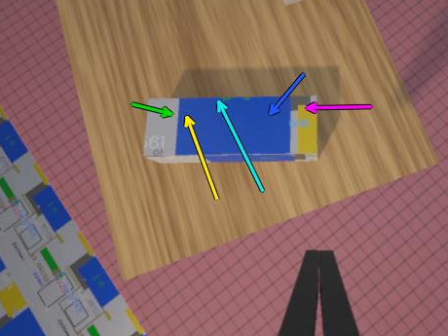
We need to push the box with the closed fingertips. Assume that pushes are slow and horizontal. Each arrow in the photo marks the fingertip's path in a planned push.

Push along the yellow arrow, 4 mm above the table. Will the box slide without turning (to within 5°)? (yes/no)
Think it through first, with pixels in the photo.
The push goes from [216, 198] to [187, 117].
In the photo, it goes mostly up.
The center of mass is at [235, 130]. Projected to the push's height, it's at [238, 133].
The push's line passes left of the center of mass.
Pushing up, left of the center of mass, turns it clockwise.
Answer: no
